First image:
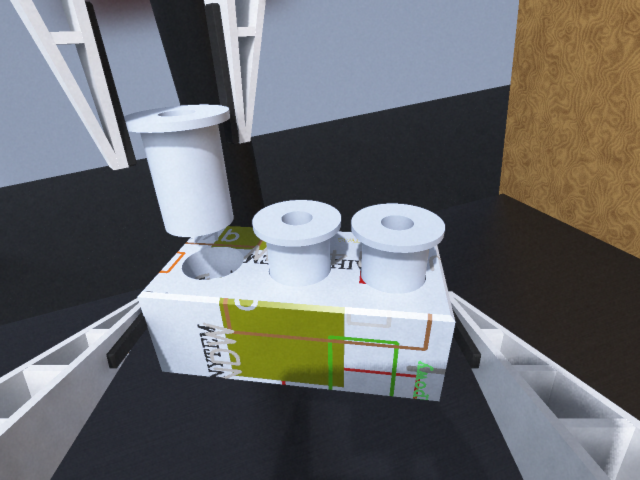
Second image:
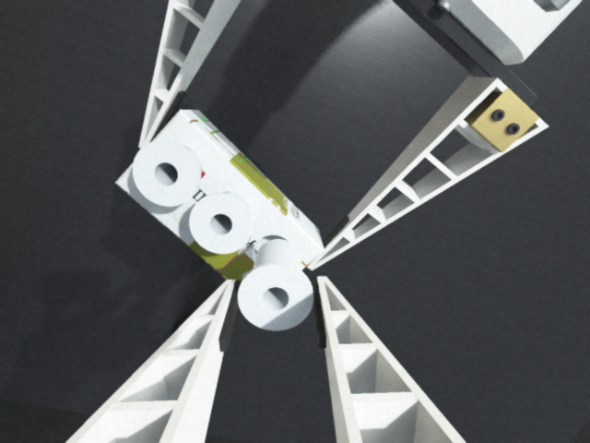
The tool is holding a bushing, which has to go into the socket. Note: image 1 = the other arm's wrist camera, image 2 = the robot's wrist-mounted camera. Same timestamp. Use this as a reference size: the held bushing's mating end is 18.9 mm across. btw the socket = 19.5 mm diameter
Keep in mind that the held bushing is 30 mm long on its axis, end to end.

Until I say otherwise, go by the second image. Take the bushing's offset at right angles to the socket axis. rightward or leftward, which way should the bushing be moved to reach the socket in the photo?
leftward
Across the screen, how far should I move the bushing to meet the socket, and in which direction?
2.5 mm to the left
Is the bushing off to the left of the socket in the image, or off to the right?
It's off to the right.
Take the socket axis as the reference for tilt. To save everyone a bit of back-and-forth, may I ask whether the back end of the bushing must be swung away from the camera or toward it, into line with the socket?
Toward
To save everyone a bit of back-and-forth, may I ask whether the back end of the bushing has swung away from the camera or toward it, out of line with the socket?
Away
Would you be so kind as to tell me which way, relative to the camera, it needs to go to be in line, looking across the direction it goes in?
Away from the camera
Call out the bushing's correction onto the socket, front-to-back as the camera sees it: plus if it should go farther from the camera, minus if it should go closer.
+5.0 mm
